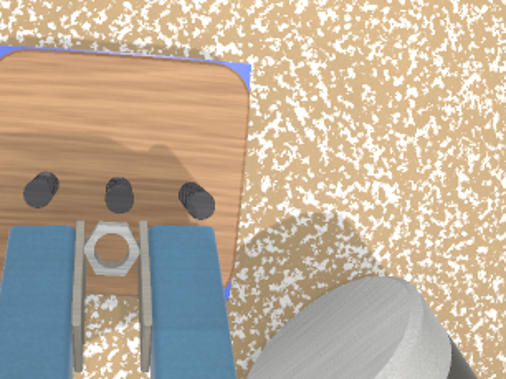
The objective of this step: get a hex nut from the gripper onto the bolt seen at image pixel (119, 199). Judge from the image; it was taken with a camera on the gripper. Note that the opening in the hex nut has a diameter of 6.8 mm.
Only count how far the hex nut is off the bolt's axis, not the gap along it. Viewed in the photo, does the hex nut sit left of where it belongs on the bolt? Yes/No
Yes
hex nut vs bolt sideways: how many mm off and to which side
1.6 mm, left
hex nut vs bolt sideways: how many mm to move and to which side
1.6 mm, right
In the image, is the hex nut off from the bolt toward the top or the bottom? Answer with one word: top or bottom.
bottom
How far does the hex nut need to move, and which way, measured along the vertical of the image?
8.5 mm toward the top
